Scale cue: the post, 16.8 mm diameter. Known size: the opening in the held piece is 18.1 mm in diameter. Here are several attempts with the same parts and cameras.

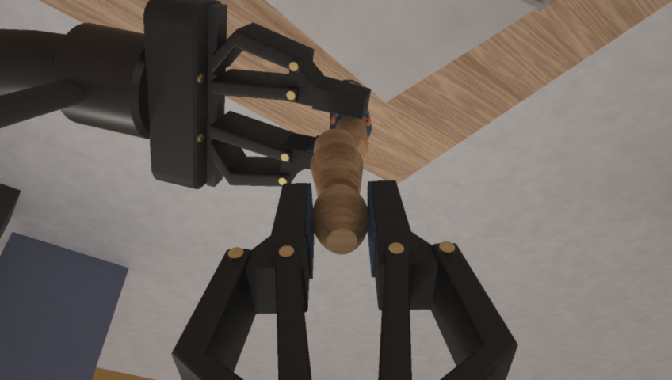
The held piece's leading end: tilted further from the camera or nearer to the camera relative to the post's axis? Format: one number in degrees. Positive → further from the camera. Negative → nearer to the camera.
+2.5
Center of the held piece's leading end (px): (335, 149)
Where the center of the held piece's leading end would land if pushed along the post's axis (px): (335, 147)
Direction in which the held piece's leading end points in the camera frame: [-0.02, -0.43, 0.90]

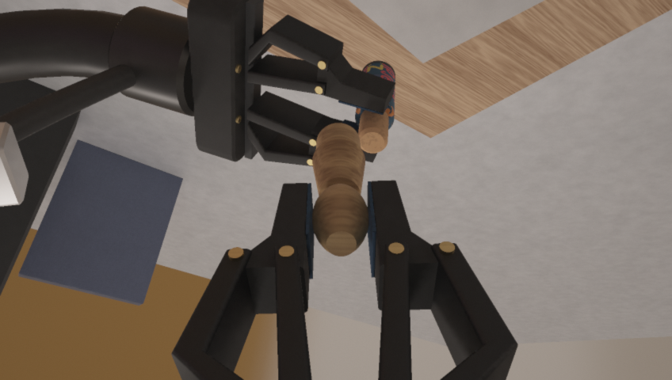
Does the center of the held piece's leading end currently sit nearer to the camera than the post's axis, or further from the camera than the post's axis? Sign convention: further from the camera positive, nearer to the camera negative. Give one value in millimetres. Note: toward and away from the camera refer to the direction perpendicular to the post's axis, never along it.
-12.2
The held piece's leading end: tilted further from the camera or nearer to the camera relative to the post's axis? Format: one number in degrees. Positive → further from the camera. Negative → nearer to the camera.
+10.6
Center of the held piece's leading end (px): (338, 143)
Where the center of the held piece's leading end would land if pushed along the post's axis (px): (342, 118)
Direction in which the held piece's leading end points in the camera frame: [-0.01, -0.47, 0.88]

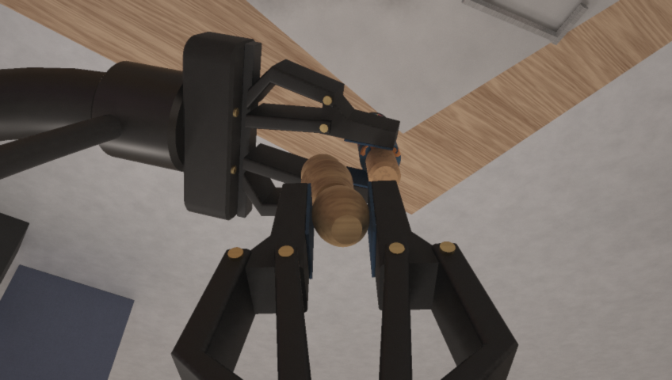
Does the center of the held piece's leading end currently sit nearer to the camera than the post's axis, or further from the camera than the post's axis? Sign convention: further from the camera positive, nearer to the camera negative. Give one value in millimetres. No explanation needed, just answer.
-6.4
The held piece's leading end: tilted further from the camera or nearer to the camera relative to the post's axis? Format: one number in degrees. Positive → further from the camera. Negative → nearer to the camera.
+9.9
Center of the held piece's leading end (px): (322, 174)
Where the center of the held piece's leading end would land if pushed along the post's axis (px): (322, 172)
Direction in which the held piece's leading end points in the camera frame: [-0.12, -0.24, 0.96]

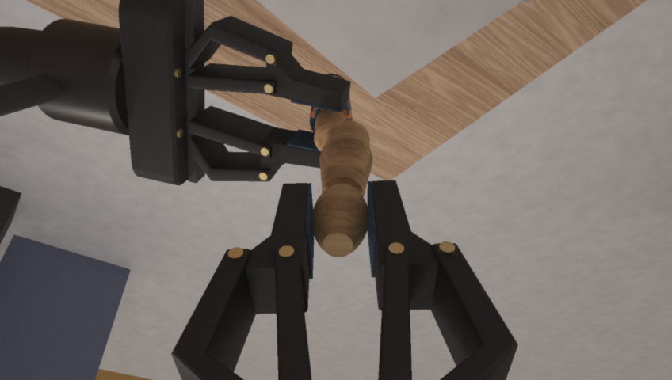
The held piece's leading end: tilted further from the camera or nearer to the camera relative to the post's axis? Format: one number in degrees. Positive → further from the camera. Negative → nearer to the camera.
-1.2
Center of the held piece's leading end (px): (348, 140)
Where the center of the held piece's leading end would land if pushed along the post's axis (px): (348, 139)
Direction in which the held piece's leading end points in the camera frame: [0.06, -0.49, 0.87]

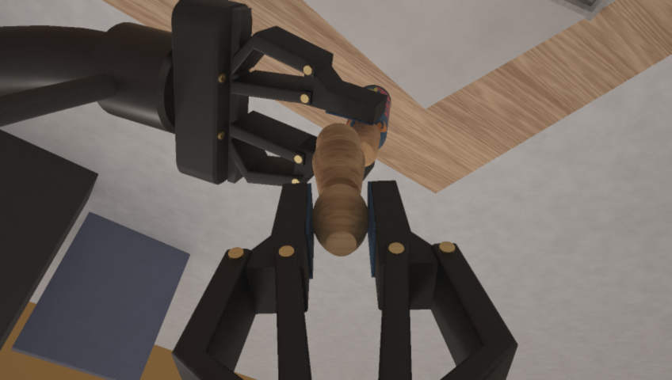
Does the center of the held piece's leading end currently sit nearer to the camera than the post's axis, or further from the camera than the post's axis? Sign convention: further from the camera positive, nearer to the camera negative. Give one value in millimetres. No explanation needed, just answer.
-2.4
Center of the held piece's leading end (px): (338, 143)
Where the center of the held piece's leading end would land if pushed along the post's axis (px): (338, 142)
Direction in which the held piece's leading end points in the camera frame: [-0.01, -0.47, 0.88]

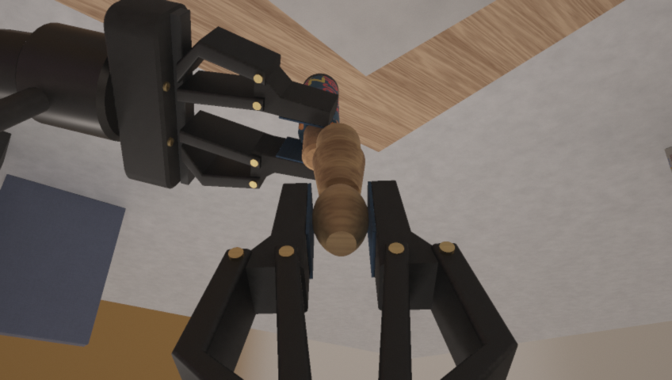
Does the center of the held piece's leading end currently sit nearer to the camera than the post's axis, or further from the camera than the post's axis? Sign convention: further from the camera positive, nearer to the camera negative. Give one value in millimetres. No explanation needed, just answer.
-10.3
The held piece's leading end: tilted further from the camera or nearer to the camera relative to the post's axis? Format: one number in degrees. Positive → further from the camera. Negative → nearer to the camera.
+7.8
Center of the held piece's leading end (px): (338, 143)
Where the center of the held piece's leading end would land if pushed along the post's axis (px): (338, 141)
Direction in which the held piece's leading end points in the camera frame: [-0.01, -0.47, 0.88]

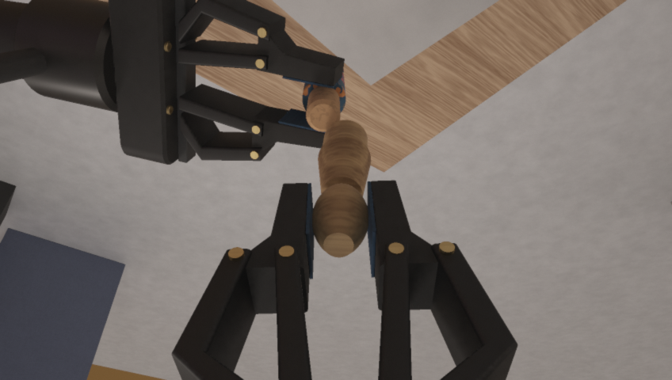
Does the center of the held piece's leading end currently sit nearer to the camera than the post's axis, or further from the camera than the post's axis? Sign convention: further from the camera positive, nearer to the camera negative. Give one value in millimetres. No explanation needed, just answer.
+11.7
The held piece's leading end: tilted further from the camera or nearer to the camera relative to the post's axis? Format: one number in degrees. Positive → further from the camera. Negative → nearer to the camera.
-1.3
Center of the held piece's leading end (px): (345, 140)
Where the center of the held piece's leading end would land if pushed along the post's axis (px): (345, 139)
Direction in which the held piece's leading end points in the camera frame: [0.04, -0.49, 0.87]

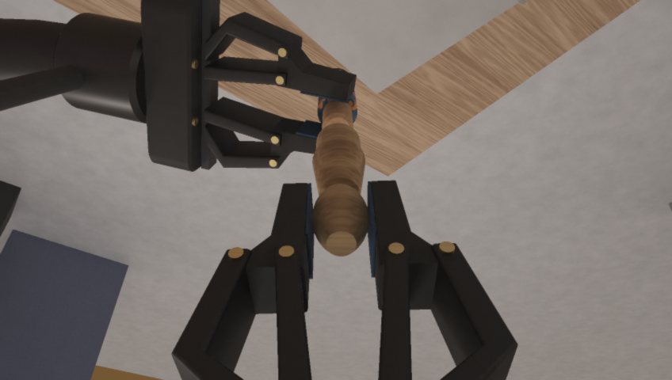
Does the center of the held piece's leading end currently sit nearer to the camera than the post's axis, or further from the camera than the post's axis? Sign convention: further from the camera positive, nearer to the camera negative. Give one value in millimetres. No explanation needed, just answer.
0.0
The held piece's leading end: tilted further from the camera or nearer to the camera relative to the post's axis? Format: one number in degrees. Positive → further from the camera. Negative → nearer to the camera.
0.0
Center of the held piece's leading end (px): (338, 143)
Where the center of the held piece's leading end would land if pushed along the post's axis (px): (337, 129)
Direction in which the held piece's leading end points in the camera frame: [-0.01, -0.47, 0.88]
